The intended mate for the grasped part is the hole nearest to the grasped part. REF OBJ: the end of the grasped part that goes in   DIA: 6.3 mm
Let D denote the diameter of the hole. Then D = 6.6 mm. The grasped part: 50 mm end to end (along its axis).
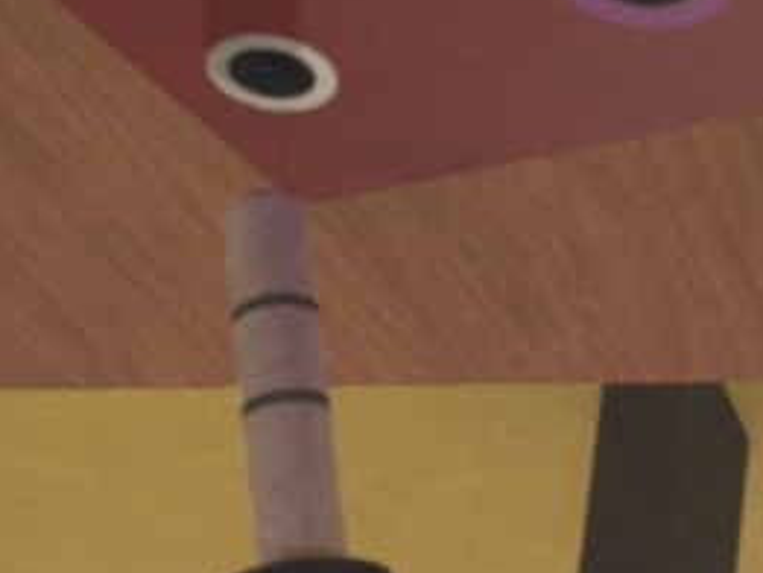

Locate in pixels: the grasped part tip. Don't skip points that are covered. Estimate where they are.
x=264, y=204
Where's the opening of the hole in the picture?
x=271, y=73
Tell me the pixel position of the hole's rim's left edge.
x=226, y=64
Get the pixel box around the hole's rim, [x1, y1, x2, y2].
[226, 47, 316, 98]
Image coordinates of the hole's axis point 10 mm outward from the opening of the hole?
x=246, y=194
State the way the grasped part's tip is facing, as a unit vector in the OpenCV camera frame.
[-0.08, -0.93, 0.37]
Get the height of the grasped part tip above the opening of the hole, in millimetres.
6.6
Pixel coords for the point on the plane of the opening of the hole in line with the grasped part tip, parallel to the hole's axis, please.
x=279, y=127
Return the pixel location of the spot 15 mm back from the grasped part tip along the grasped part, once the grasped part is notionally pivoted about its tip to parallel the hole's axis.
x=226, y=386
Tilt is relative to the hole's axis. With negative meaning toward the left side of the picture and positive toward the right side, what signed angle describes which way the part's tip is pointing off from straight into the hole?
-15°
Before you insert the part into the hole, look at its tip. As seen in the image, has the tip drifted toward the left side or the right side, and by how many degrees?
The left side, 15 degrees
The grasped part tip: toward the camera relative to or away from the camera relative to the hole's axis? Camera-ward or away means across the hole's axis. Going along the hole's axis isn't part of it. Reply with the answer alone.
away
